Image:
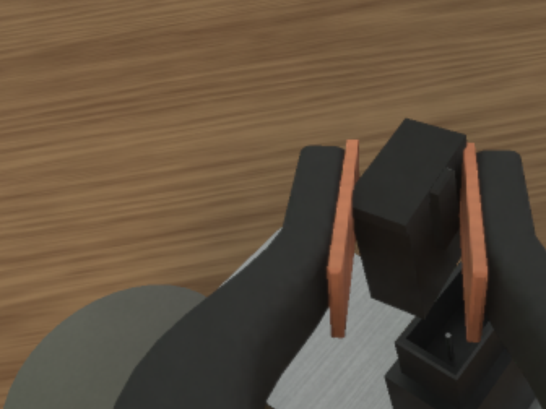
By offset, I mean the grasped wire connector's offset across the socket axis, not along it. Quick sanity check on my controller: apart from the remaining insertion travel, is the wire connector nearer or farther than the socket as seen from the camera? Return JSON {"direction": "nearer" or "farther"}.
{"direction": "farther"}

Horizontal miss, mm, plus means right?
-4 mm

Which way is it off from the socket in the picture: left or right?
Left

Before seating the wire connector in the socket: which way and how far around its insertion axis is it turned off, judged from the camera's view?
counterclockwise 8°

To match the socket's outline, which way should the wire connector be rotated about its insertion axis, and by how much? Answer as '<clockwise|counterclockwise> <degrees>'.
clockwise 8

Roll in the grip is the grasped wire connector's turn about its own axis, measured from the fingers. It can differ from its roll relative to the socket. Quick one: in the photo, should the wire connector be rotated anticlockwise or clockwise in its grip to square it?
It should be rotated anticlockwise in its grip.

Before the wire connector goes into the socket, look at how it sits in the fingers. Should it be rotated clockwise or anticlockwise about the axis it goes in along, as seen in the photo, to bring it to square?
It should be rotated anticlockwise.
